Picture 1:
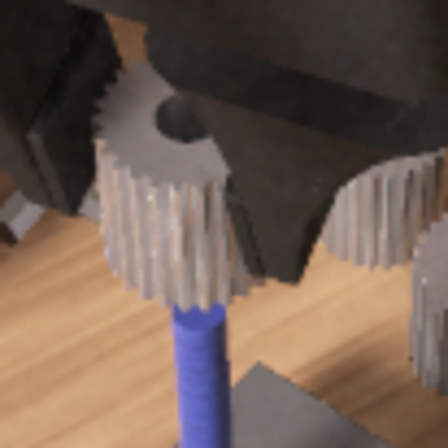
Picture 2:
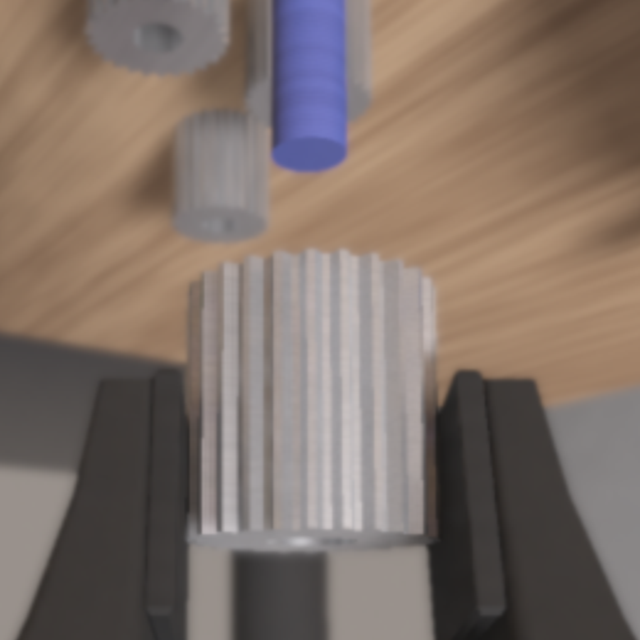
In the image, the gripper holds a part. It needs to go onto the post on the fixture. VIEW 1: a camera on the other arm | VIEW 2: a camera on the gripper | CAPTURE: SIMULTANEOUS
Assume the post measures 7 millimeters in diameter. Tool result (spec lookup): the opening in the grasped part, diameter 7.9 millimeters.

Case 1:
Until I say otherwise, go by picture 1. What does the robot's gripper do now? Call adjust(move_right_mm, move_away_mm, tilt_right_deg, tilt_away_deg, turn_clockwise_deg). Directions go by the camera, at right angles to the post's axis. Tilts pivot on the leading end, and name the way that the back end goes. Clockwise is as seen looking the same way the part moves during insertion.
adjust(-0.1, -0.2, 0, 0, 0)
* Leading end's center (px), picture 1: (195, 239)
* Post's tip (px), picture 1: (198, 308)
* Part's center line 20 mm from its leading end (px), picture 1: (188, 131)
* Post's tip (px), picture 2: (309, 155)
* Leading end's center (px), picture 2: (309, 295)
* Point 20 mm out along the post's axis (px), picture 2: (311, 366)
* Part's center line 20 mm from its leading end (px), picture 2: (311, 514)
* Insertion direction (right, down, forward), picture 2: [0.00, -0.99, 0.14]
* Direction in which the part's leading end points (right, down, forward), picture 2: [0.00, -0.99, 0.14]
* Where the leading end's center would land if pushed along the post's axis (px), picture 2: (308, 156)
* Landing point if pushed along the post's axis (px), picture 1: (199, 307)
